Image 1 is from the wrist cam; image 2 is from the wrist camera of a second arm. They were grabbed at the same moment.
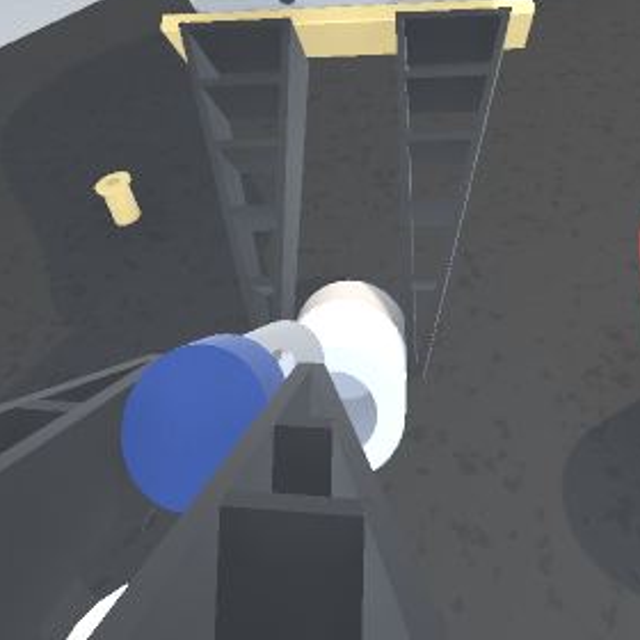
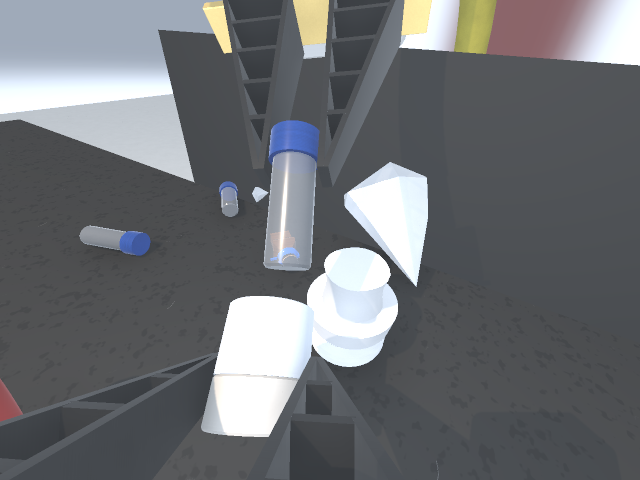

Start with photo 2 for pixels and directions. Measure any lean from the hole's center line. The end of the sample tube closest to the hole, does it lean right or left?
It leans right.
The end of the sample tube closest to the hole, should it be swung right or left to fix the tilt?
It should be swung left.
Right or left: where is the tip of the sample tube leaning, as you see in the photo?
right
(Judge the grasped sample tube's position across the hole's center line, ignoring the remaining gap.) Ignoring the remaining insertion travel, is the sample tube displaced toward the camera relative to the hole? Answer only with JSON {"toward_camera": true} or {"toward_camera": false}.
{"toward_camera": true}
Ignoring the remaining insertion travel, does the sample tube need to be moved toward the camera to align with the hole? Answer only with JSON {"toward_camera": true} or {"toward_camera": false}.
{"toward_camera": false}
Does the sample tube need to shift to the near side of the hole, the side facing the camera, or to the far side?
far
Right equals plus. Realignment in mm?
-3.0 mm
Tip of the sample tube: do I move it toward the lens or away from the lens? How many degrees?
Toward the lens, 18°
